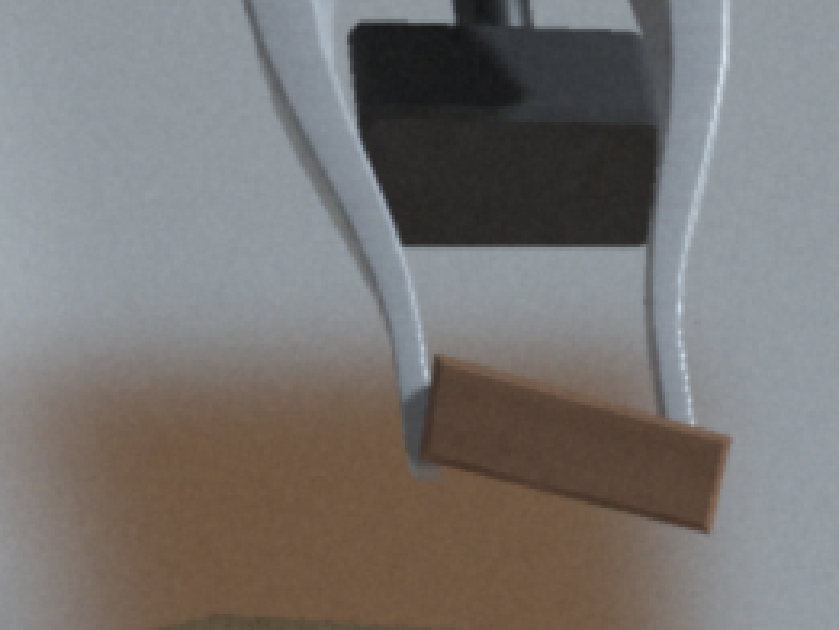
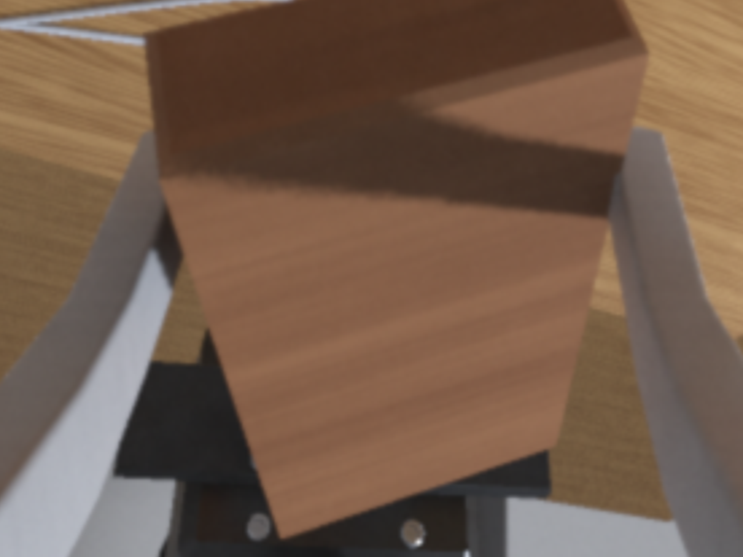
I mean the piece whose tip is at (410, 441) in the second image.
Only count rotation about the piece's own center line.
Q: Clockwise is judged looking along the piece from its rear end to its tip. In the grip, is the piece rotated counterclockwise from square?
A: yes
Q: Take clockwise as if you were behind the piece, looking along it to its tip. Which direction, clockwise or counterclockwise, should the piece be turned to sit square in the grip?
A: clockwise
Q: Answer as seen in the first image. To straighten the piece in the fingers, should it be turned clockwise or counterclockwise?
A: counterclockwise
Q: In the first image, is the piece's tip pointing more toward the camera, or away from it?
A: toward
